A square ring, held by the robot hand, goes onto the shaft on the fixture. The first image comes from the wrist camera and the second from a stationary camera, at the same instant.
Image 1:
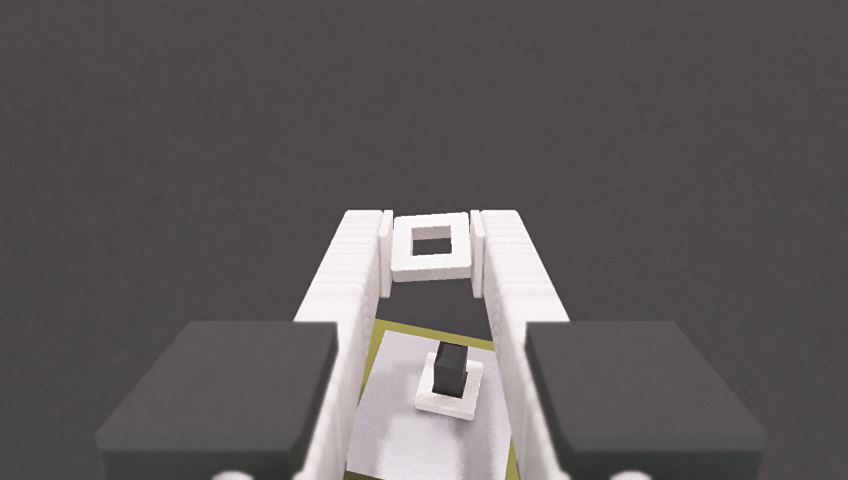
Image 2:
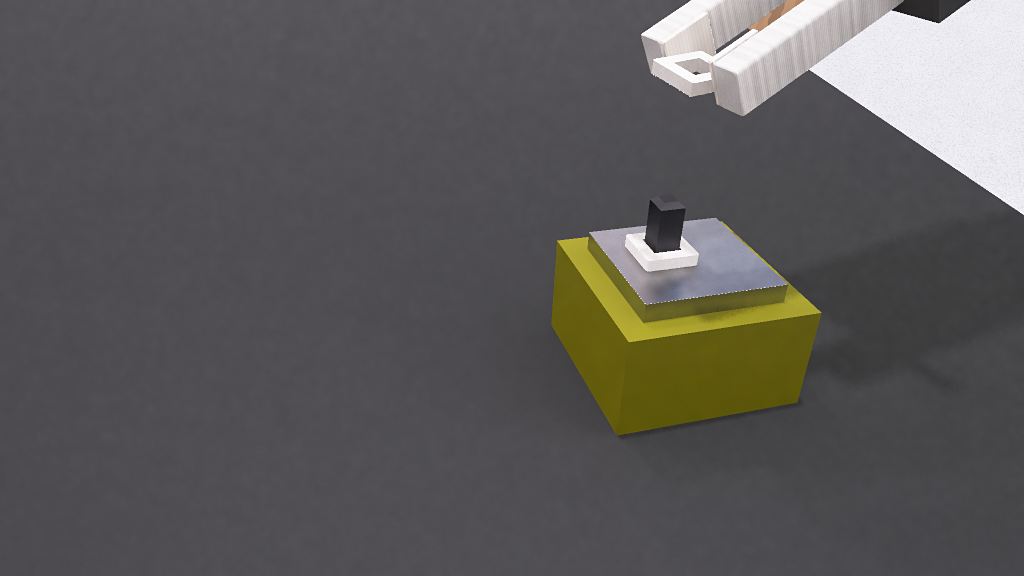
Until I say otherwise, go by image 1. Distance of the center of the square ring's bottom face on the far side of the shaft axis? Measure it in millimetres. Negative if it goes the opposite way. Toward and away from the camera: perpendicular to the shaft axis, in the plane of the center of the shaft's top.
+1.5

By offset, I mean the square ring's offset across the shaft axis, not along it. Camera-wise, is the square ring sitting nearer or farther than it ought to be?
farther

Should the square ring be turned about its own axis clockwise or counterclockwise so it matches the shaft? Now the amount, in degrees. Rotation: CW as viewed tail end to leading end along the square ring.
13 deg clockwise

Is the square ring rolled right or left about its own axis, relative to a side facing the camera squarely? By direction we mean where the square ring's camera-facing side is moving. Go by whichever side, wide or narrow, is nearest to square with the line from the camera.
left

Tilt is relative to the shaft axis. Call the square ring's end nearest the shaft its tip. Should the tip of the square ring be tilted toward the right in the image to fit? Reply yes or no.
no

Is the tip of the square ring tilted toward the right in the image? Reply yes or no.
yes

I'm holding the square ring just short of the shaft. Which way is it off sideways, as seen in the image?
Left.

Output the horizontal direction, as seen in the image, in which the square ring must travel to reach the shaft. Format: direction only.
right

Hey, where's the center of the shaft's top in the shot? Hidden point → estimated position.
(451, 352)

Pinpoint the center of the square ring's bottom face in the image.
(432, 252)

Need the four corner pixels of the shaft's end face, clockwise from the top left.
(444, 343), (461, 346), (457, 360), (441, 357)

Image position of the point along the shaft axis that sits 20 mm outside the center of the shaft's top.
(453, 311)

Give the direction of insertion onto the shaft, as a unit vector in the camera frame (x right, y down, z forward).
[0.00, 0.71, 0.71]

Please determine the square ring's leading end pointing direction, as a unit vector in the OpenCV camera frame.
[0.09, 0.72, 0.69]

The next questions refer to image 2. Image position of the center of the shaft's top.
(668, 198)

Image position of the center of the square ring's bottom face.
(694, 80)

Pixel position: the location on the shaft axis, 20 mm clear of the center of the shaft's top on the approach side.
(676, 141)

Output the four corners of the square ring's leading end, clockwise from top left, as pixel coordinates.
(650, 73), (698, 64), (739, 87), (690, 97)

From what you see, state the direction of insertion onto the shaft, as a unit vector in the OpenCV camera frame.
[-0.03, 0.85, 0.53]

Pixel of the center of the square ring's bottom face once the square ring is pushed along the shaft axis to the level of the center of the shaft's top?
(675, 206)

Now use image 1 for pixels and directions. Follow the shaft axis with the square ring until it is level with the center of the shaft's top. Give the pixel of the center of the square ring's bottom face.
(432, 347)
